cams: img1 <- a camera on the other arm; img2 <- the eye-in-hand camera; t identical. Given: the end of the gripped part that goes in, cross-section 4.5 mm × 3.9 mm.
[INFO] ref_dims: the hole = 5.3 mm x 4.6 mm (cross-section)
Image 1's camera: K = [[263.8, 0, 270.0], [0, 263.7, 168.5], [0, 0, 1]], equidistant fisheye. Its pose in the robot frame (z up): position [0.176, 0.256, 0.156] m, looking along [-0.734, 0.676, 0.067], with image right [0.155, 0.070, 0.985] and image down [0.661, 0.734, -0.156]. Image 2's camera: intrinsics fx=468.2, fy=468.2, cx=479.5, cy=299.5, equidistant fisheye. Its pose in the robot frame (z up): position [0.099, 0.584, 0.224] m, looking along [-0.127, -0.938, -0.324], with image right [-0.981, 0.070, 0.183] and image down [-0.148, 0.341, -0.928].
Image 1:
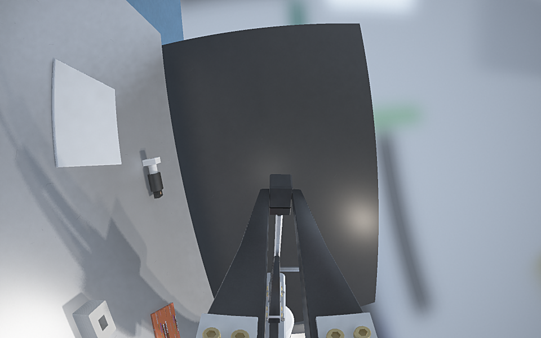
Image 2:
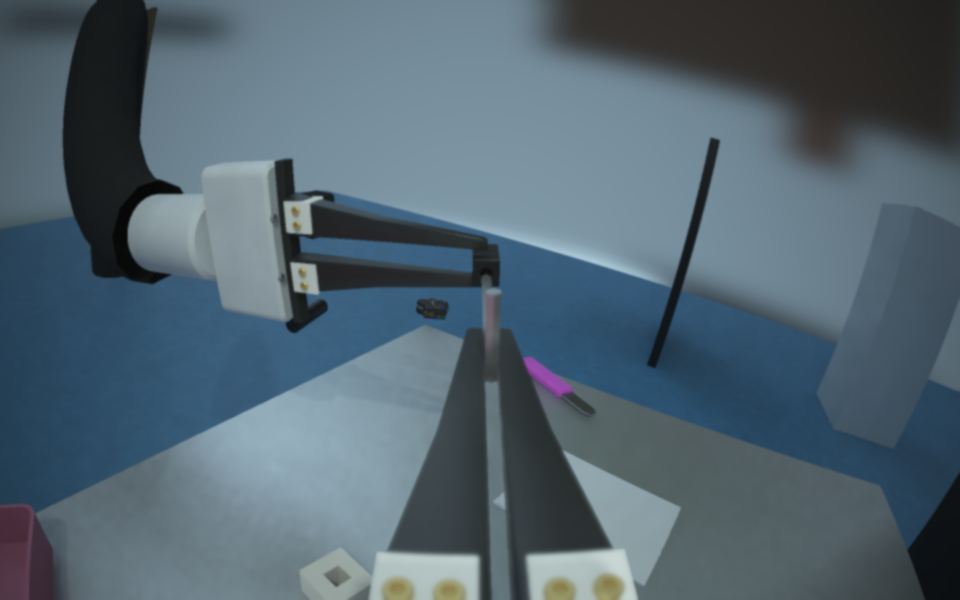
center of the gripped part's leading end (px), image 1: (279, 213)
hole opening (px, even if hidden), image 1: (279, 208)
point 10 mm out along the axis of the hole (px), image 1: (279, 218)
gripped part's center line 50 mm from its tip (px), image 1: (277, 254)
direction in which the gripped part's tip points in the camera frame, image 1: [0.01, -0.78, -0.63]
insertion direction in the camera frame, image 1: [0.01, -0.78, -0.63]
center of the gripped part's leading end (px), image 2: (486, 278)
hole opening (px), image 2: (486, 273)
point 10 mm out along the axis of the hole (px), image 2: (486, 282)
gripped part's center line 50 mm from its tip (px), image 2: (489, 334)
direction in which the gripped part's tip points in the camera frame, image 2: [-0.01, -0.41, 0.91]
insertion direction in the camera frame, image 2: [-0.01, -0.41, 0.91]
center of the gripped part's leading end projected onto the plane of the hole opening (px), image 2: (486, 274)
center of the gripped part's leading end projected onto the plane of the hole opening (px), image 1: (279, 208)
